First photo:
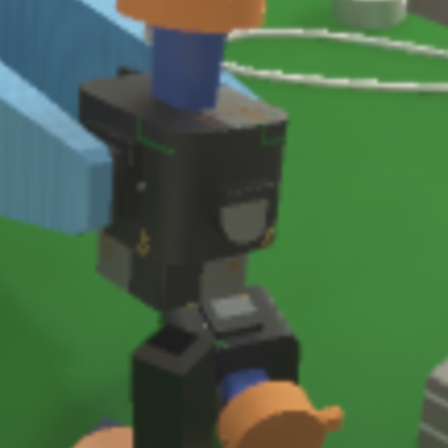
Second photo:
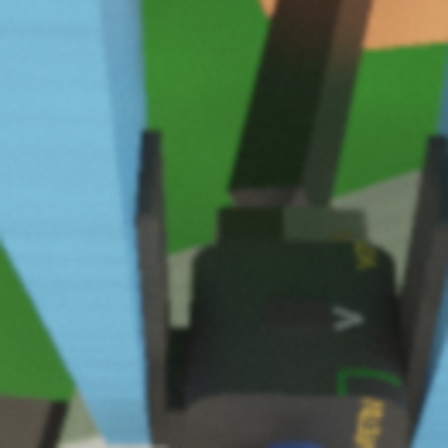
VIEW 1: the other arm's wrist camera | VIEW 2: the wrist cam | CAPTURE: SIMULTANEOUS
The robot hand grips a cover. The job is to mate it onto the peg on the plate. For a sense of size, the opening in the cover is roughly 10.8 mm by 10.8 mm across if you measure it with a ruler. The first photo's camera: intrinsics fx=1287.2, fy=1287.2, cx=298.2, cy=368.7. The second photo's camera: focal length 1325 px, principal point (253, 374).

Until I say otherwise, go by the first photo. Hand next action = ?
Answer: Swing the cover's back end 4° left and 13° to the near side, pivoting on its leading end. Turn it 21° counterclockwise, as seen from its back end. Move the cover 6.2 mm to the near side. Then push it straight on.
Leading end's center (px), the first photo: (170, 281)
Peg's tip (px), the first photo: (172, 339)
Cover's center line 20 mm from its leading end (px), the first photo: (178, 168)
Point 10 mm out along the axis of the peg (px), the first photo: (172, 292)
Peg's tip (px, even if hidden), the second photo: (273, 225)
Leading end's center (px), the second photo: (289, 255)
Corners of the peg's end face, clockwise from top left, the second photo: (241, 211), (288, 208), (304, 238), (258, 240)
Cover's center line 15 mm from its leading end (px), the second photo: (290, 352)
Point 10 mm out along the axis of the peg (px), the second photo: (258, 288)
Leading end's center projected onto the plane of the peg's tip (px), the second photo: (300, 206)
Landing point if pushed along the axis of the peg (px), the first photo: (171, 316)
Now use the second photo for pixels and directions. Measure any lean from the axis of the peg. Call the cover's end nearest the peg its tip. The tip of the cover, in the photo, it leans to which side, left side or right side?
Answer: left
